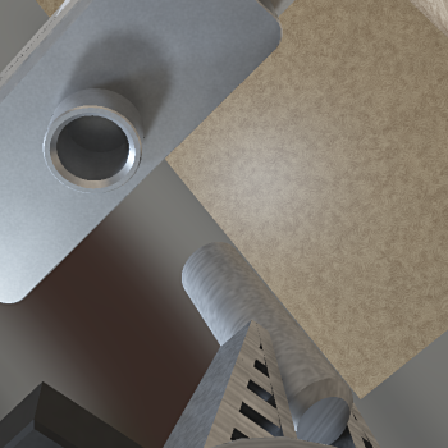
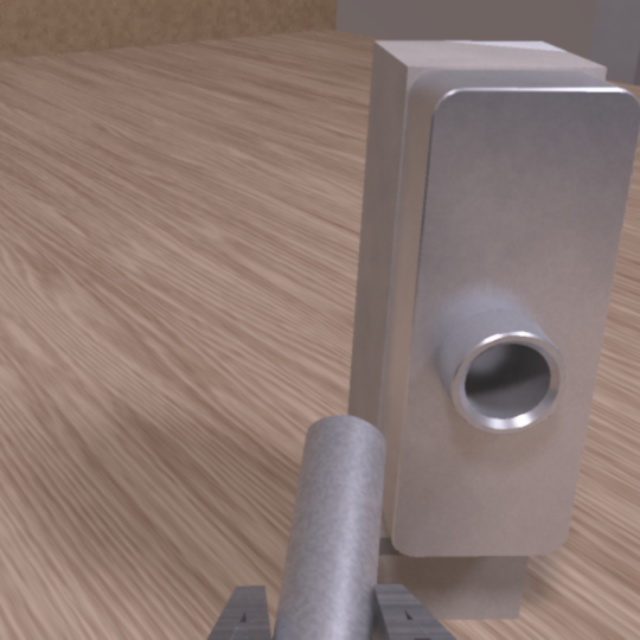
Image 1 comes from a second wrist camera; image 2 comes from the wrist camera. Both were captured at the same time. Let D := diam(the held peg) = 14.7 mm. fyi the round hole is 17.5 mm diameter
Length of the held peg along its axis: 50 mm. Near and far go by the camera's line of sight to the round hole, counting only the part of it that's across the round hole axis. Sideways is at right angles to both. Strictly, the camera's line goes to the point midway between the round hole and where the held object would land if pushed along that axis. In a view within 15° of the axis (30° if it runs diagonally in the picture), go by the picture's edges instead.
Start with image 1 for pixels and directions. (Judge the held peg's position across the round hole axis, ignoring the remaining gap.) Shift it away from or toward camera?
Toward
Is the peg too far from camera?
Yes
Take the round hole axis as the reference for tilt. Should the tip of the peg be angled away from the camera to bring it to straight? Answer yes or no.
no
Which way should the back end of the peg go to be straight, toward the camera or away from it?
Away from the camera, by 5°.
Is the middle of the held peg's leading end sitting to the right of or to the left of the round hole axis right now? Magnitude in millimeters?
right, 28.9 mm
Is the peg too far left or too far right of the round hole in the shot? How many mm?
Right, 28.9 mm
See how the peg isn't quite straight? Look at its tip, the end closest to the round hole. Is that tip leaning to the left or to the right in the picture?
Left
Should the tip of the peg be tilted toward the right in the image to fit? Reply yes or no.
yes
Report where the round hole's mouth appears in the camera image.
(92, 151)
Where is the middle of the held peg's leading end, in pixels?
(208, 266)
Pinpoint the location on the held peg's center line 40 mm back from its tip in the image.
(294, 385)
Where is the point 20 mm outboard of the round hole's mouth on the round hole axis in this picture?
(81, 196)
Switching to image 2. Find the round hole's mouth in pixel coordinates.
(510, 385)
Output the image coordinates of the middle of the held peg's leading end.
(346, 434)
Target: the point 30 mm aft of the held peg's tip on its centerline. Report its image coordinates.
(329, 581)
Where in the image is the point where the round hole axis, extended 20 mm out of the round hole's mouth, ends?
(548, 443)
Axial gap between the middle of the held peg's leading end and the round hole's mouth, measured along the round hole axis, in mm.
14.0 mm
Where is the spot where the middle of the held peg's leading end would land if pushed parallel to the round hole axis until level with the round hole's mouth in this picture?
(334, 394)
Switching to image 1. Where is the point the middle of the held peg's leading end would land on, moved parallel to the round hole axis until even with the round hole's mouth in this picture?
(205, 231)
